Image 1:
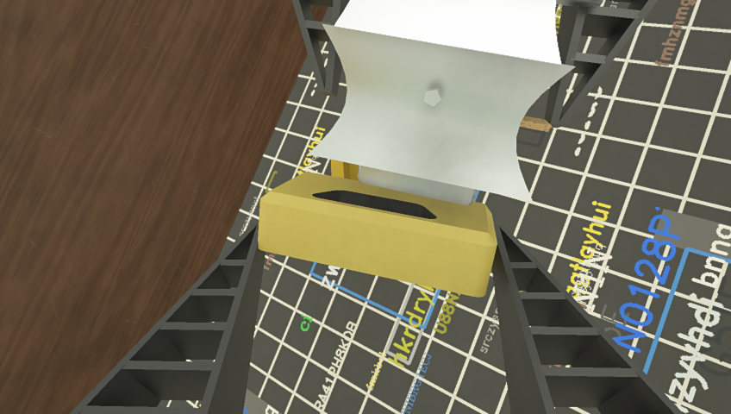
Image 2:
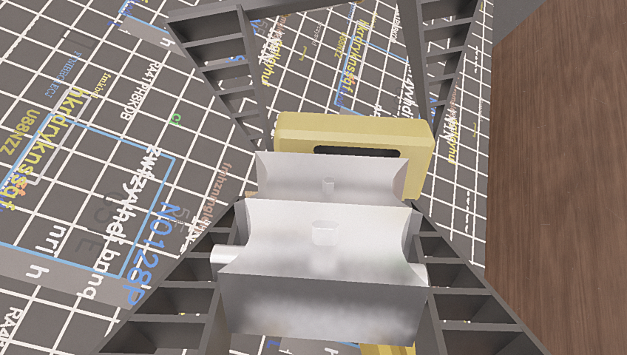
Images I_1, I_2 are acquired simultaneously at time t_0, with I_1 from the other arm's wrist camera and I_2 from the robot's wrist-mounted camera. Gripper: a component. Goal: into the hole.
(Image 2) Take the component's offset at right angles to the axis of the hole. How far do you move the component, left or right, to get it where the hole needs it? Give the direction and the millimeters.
9.7 mm right
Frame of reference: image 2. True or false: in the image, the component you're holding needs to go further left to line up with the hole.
False
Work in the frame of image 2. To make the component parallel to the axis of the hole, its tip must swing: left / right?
Left
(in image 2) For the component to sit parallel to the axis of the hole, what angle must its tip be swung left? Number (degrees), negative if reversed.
2
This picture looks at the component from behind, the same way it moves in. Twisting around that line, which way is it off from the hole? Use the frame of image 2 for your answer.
Counterclockwise.
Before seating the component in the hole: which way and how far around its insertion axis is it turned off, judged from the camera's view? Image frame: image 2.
counterclockwise 2°
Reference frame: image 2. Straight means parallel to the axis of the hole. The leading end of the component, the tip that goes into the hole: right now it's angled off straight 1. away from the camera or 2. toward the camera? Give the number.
1
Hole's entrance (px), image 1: (375, 202)
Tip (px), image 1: (415, 189)
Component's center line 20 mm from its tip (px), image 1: (431, 113)
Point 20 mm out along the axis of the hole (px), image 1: (386, 127)
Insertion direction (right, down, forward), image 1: [-0.13, 0.95, 0.29]
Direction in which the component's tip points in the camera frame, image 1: [-0.15, 0.91, 0.37]
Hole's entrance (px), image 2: (355, 159)
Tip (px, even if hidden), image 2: (330, 167)
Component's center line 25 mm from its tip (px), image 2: (327, 209)
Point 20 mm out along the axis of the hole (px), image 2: (358, 194)
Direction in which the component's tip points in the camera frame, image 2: [0.08, -0.56, 0.82]
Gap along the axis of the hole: 5.3 mm
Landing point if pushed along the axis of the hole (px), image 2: (330, 159)
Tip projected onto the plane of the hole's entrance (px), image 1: (411, 208)
